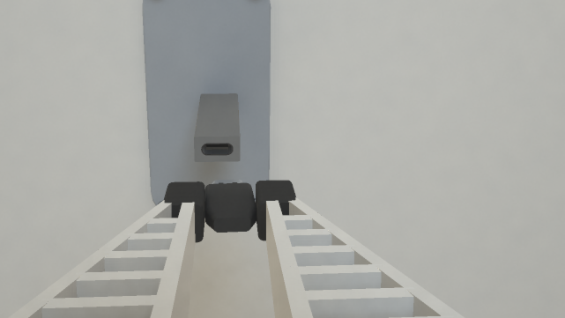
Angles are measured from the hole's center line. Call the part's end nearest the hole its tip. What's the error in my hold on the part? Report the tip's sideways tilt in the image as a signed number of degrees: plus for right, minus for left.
-2°
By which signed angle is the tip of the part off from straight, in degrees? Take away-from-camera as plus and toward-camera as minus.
+6°
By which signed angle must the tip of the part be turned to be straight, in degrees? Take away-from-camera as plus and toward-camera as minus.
-6°
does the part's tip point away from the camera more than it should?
yes
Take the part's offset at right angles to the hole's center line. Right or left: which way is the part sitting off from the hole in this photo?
right
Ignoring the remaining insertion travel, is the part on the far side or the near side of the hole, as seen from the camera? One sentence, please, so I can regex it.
It is on the far side.
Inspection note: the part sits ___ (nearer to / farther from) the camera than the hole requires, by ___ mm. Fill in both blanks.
Farther from, 1.0 mm
